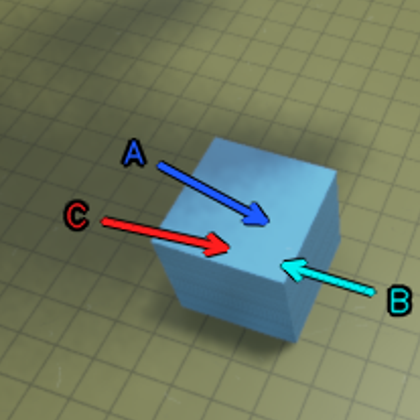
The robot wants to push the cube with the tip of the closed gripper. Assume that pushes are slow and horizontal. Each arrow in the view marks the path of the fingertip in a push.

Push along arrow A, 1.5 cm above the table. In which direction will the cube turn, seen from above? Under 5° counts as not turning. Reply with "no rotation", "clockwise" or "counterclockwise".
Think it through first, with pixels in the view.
The push goes from (160, 165) to (263, 220).
In the view, it goes mostly right.
The center of mass is at (256, 241). Projected to the push's height, it's at (259, 254).
The push's line passes above the center of mass.
Pushing right, above the center of mass, turns it clockwise.
Answer: clockwise
